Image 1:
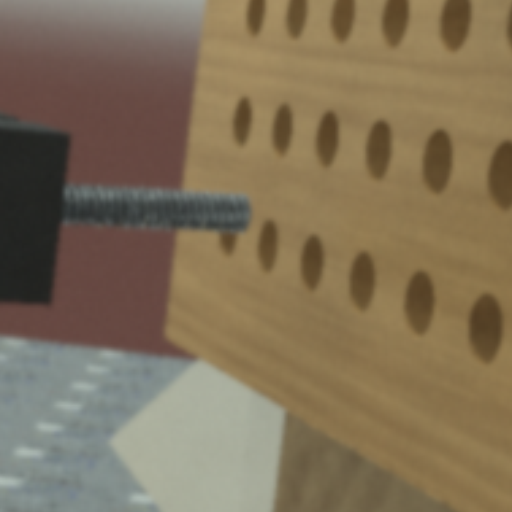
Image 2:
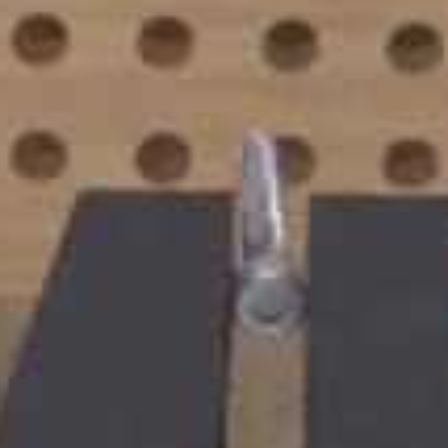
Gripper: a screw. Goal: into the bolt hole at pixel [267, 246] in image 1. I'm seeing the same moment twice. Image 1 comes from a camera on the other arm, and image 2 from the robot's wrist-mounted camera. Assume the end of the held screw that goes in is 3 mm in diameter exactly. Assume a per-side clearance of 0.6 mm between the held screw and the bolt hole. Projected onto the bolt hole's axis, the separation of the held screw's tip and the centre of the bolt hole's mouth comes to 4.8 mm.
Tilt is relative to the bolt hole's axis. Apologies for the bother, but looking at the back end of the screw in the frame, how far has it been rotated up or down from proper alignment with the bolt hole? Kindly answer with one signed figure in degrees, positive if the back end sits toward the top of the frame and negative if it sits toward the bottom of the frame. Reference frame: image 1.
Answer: -2.0°

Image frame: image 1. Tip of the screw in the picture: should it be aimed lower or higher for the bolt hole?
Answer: lower

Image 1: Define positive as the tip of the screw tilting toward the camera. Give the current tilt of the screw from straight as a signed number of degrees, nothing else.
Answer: -3.0

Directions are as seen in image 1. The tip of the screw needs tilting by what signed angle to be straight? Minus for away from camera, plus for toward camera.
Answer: +3.0°

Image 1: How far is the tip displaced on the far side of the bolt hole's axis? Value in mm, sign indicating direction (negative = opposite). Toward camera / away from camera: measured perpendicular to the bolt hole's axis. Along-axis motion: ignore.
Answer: -7.2

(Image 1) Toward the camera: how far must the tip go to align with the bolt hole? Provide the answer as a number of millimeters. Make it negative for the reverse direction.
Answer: -7.2
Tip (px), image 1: [244, 213]
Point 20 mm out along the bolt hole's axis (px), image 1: [13, 225]
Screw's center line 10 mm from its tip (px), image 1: [114, 207]
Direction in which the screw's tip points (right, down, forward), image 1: [0.90, 0.06, 0.44]
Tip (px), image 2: [257, 152]
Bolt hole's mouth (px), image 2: [163, 159]
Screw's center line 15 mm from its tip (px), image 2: [265, 257]
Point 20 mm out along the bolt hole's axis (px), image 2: [144, 292]
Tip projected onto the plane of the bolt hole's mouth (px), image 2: [258, 124]
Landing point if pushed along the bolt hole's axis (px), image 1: [305, 219]
